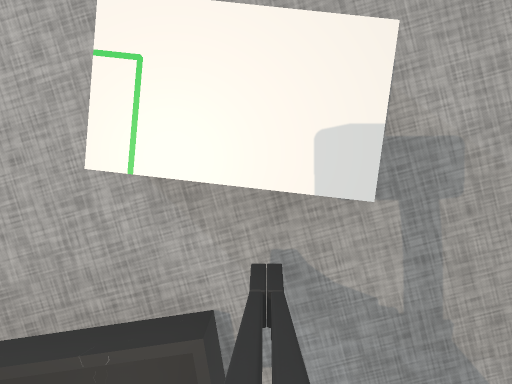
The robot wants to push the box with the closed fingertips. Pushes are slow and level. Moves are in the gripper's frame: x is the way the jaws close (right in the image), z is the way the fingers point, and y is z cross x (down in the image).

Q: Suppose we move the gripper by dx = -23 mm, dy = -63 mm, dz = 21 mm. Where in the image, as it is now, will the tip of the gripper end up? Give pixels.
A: [204, 104]

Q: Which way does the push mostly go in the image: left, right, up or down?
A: up

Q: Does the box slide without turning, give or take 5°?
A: No.
